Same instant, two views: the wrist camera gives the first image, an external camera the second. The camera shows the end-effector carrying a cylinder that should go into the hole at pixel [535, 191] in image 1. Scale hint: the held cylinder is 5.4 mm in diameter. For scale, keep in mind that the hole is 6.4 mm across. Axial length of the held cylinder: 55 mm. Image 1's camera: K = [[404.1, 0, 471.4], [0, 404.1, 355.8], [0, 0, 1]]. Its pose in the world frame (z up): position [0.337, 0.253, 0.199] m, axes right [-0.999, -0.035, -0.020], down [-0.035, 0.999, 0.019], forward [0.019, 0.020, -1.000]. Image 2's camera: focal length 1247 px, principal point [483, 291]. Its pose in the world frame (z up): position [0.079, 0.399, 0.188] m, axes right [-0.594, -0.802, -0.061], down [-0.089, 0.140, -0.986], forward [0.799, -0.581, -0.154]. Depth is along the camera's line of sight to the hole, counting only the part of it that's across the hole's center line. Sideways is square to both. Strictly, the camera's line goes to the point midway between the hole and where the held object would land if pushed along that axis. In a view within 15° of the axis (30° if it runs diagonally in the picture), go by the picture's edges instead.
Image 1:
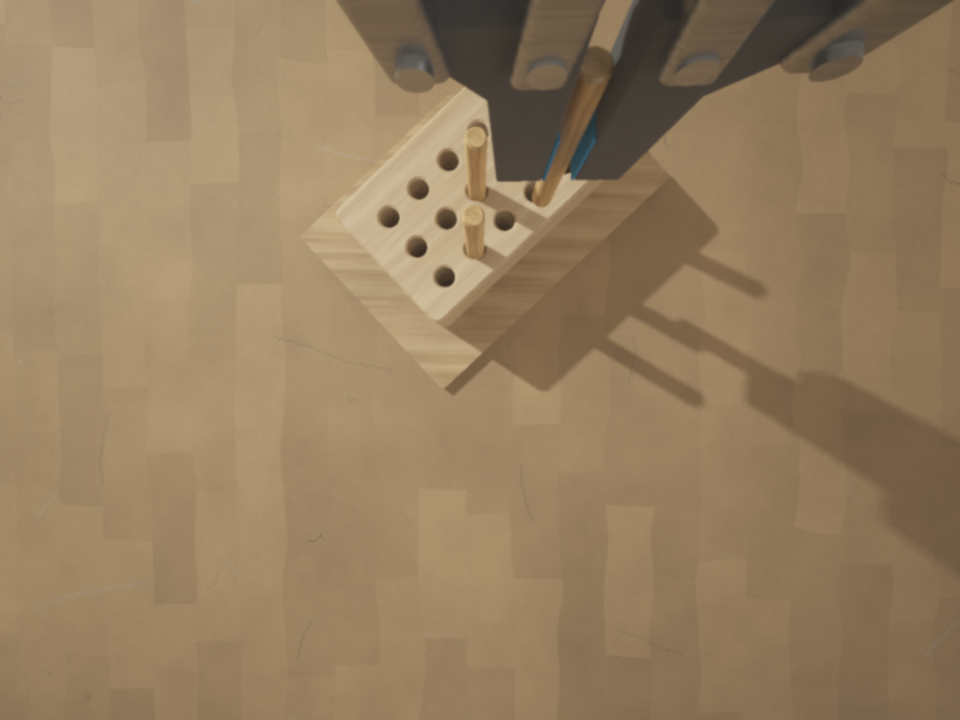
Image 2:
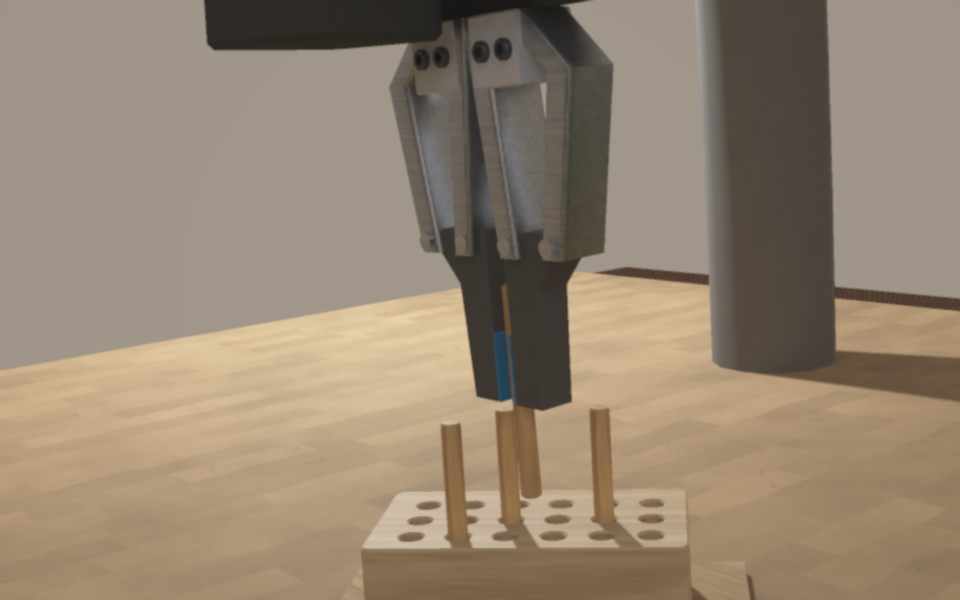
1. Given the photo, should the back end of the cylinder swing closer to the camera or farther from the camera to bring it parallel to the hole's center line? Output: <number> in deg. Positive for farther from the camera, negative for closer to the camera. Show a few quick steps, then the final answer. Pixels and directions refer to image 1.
Leading end at [541, 198]
50 mm back along its center line: [586, 86]
If it were straight, that would be at [591, 75]
The difference has a component of 12.3 px closer to the camera
At about 6.73 px/mm, that's 12.3 / 6.73 = 1.8 mm
Its back end leans asin(1.8 / 50) = 2° that way, so its leading end points farther from the camera
=> 2
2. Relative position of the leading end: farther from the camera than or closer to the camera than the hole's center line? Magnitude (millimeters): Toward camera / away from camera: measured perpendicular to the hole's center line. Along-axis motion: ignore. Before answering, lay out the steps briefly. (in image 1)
Image 1: leading end at [541, 198], hole at [535, 191]
Image 2: leading end at [531, 496], hole at [553, 535]
Let g be the gap along the axis, d the offset away from image 1's camera, and s the offset to the right in image 1
s ≈ 2.3 mm
In image 1 it looks -1.0 mm out along the axis: 0.38 g + 0.93 d - 0.02 s = -1.0
In image 2 it looks 10.2 mm out along the axis: 0.94 g + 0.12 d - 0.32 s = 10.2
Solving: g = 12.4 mm, d = -6.1 mm
=> closer, 6.1 mm
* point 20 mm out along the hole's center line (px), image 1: [546, 161]
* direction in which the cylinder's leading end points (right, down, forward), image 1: [0.04, -0.05, 1.00]
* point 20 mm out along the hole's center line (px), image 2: [549, 461]
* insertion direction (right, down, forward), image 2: [0.06, 0.99, 0.15]
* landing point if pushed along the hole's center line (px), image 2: [534, 542]
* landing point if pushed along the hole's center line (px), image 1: [535, 213]
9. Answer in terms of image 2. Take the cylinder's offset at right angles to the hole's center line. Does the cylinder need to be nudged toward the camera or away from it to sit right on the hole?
Away from it
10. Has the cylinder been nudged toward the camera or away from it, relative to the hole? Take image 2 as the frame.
Toward it
